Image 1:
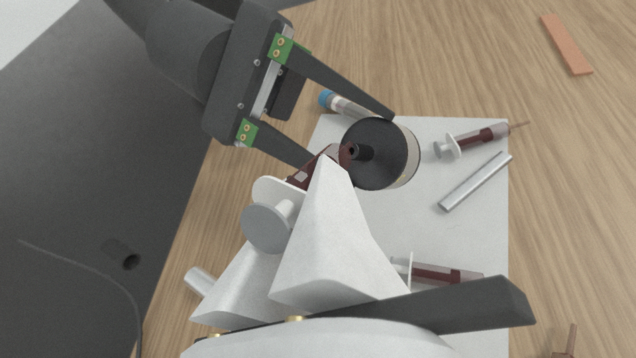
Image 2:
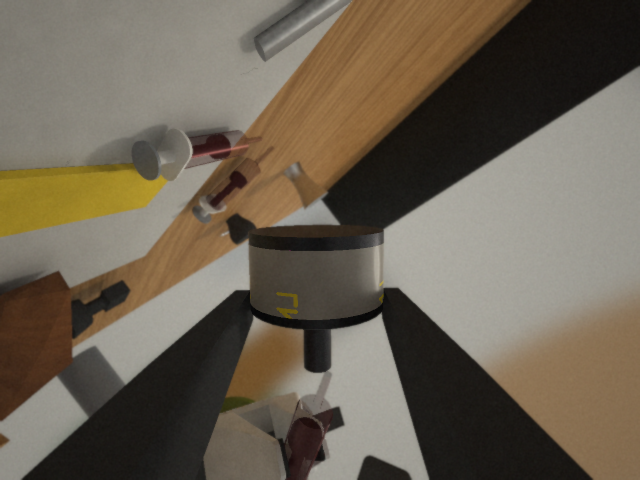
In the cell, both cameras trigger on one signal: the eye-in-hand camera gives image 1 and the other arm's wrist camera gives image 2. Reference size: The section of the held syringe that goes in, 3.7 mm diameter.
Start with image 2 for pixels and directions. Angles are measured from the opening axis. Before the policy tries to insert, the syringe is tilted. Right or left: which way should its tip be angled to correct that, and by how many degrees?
Left, 14 degrees
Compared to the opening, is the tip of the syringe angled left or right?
Right.
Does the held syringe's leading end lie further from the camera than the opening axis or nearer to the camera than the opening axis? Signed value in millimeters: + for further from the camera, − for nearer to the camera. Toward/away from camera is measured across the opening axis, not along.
-0.9
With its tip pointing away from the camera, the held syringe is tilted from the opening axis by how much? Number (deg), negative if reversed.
-22
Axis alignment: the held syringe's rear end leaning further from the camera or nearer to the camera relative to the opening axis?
further
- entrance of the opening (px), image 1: [350, 151]
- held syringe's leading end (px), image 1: [350, 143]
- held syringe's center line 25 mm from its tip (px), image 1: [334, 159]
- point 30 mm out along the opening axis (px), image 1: [319, 146]
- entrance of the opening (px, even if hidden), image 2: [317, 366]
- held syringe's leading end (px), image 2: [328, 374]
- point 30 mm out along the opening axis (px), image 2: [318, 440]
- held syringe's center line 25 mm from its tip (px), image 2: [312, 415]
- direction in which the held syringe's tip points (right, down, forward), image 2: [0.24, -0.85, -0.46]
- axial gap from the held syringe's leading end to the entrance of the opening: 2.5 mm
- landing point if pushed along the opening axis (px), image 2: [328, 367]
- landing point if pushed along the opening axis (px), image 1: [352, 144]
